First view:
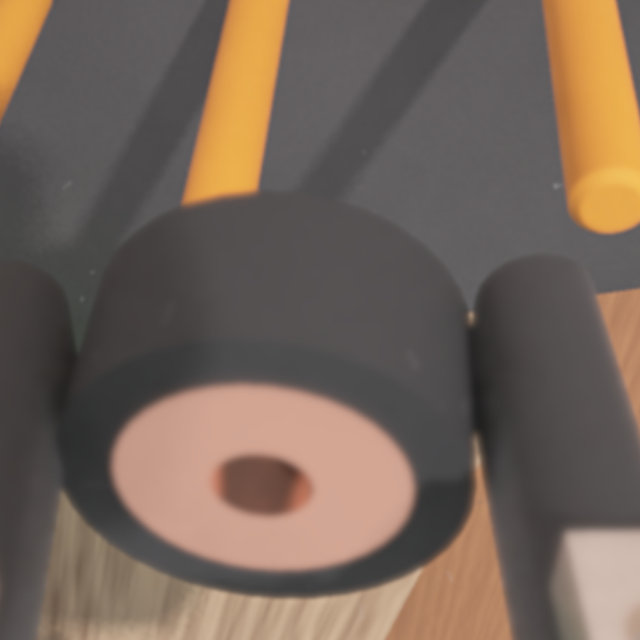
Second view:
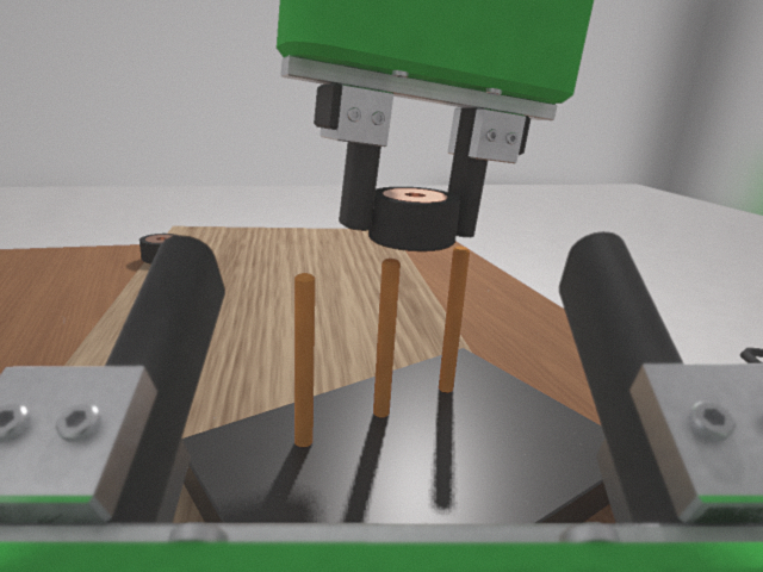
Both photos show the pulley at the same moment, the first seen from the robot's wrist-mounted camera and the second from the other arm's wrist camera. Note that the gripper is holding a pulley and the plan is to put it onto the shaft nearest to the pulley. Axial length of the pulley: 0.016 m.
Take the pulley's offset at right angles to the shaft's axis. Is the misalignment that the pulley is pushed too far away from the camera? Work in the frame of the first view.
No
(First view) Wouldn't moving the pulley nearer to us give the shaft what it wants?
No
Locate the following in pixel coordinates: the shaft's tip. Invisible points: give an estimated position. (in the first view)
(204, 273)
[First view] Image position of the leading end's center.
(281, 332)
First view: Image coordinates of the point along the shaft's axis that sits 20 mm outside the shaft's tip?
(170, 444)
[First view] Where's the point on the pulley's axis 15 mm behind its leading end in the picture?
(263, 471)
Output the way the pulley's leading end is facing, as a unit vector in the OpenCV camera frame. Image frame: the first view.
[0.11, -0.73, 0.67]
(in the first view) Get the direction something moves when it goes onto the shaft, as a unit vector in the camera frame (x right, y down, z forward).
[0.11, -0.73, 0.67]
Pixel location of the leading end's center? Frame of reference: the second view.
(411, 239)
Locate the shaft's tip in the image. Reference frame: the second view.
(391, 260)
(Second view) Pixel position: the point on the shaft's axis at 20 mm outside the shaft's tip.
(394, 206)
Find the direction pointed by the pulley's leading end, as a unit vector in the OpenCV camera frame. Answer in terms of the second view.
[-0.06, 0.93, 0.35]
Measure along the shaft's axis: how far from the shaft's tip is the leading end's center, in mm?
7.4 mm
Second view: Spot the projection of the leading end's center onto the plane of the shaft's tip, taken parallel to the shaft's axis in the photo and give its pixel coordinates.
(410, 258)
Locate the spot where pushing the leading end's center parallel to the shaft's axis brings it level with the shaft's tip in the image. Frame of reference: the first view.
(288, 274)
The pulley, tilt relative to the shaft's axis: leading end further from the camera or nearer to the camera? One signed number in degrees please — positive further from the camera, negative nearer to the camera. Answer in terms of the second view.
0
